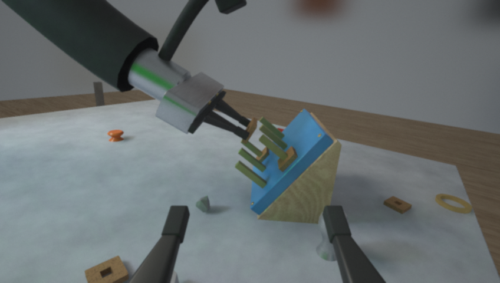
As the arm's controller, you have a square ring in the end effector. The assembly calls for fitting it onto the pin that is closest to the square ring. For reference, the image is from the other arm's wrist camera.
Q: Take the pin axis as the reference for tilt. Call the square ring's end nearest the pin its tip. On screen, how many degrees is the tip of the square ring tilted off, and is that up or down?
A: 10.5°, up
